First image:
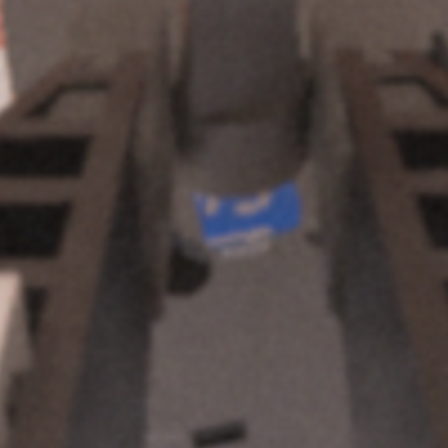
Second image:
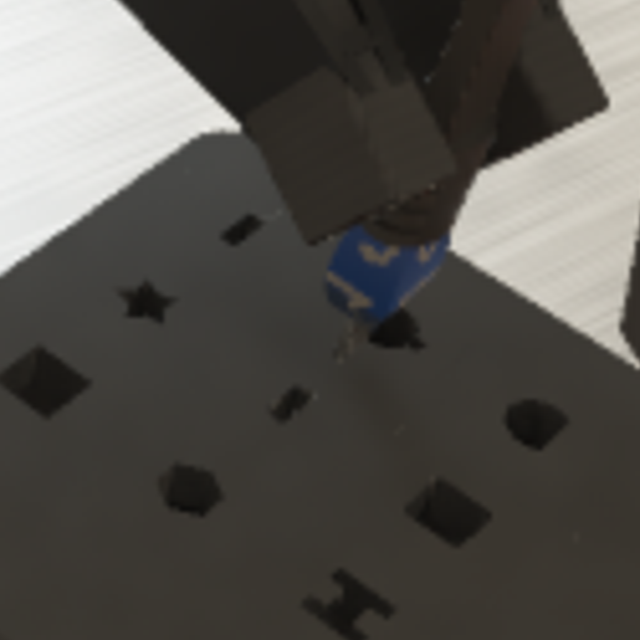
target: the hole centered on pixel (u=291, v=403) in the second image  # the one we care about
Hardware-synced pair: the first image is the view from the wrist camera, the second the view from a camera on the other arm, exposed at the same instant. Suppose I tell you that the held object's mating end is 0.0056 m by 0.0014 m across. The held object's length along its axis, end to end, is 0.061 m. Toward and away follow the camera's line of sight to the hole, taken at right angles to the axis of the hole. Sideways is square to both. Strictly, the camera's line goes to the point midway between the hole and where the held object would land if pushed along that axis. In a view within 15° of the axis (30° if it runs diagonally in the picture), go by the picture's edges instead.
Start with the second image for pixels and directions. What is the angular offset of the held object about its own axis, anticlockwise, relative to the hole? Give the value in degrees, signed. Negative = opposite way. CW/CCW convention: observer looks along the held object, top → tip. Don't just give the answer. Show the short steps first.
Across its tip, its midline runs from [343, 344] to [353, 351]
Matched to the hole, that would run from [343, 344] to [353, 351]
So it's rolled about 0°
Final answer: 0
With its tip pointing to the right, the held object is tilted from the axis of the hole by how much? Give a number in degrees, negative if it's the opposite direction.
-3
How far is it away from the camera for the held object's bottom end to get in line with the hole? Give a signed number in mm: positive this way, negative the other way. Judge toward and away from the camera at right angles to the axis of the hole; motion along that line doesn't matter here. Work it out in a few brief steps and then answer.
The second image: tip at [348, 347], hole at [291, 403]
The first image: tip at [245, 249], hole at [331, 234]
Let g be the gap along the axis, d the offset away from the second image's camera, and s the offset to the right in the second image
s ≈ 3.9 mm
In the second image it looks 7.9 mm out along the axis: 0.7 g + 0.71 d - 0.01 s = 7.9
In the first image it looks -3.7 mm out along the axis: 0.38 g - 0.69 d + 0.62 s = -3.7
Solving: g = 1.5 mm, d = 9.7 mm
Final answer: -9.7
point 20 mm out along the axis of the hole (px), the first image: [346, 161]
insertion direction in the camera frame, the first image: [-0.01, 0.47, 0.88]
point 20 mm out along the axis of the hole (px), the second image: [334, 275]
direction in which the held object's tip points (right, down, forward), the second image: [-0.11, 0.68, 0.73]
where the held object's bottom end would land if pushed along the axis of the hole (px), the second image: [345, 356]
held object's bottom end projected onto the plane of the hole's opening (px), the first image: [244, 254]
